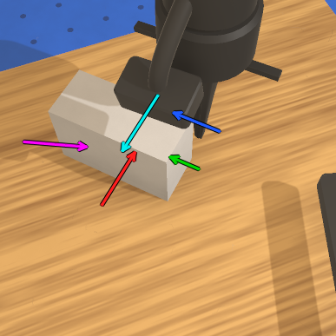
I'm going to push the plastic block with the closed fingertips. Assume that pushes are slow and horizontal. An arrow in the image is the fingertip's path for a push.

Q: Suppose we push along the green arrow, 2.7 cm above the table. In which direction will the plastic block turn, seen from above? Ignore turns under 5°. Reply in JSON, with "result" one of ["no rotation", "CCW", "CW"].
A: {"result": "no rotation"}
